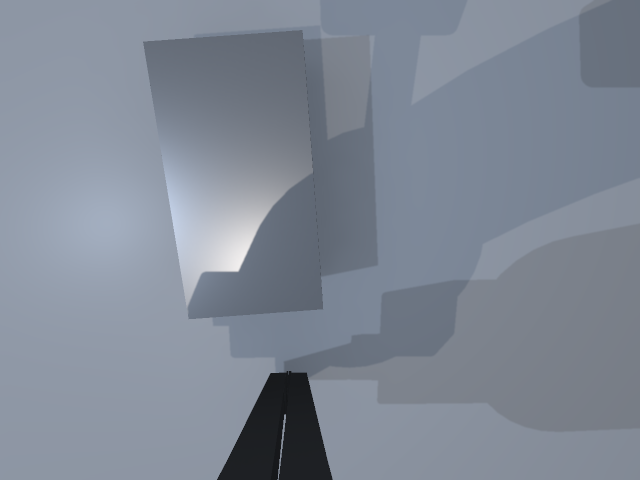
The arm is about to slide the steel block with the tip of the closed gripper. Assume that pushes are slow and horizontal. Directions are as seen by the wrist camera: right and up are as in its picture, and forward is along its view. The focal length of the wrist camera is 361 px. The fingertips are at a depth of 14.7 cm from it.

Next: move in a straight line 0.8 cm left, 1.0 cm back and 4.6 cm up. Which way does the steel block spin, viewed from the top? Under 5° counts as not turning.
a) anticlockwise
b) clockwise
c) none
c
